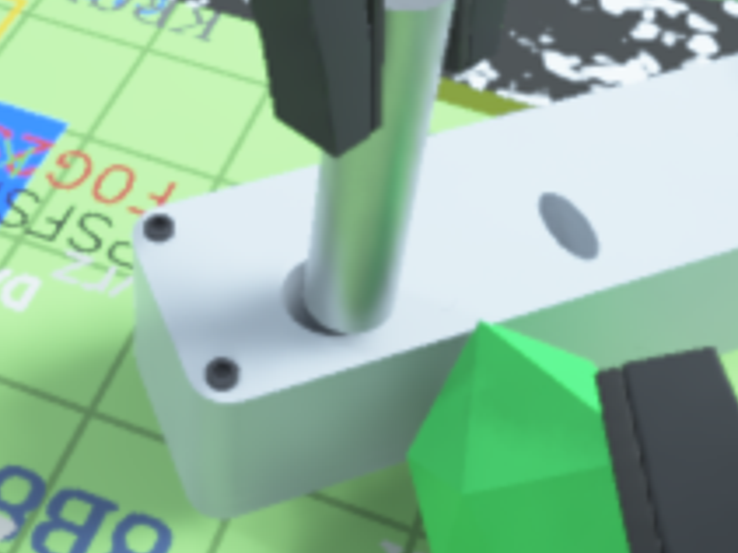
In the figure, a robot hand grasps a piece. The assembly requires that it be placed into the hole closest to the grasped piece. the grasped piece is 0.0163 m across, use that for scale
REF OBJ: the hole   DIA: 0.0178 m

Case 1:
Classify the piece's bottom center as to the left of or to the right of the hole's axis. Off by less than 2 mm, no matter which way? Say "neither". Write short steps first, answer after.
Bottom at (349, 295), hole at (331, 294)
Gap along the axis ≈ 3.3 mm
Pushed straight in, it lands at (348, 307)
Its miss has a component of 18.5 px right
Scale that way ≈ 5.64 px/mm
Offset = 18.5 / 5.64 = 3.3 mm
Answer: Right
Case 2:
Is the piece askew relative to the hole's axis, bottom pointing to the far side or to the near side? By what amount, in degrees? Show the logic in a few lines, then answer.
If it were straight, the piece would be seen about 38° from end-on
It's seen about 39° from end-on
Its back end leans 39 - 38 = 1° to the far side, so its bottom points to the near side
Answer: 1 deg to the near side
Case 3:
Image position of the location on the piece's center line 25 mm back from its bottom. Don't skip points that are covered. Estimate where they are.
(364, 199)
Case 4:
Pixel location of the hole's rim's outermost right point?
(380, 301)
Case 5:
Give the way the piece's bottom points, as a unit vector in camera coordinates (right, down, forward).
[-0.06, 0.75, 0.65]
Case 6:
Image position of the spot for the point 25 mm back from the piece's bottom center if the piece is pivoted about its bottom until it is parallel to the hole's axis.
(361, 201)
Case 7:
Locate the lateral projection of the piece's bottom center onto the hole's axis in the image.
(332, 283)
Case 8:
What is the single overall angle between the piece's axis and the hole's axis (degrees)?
2
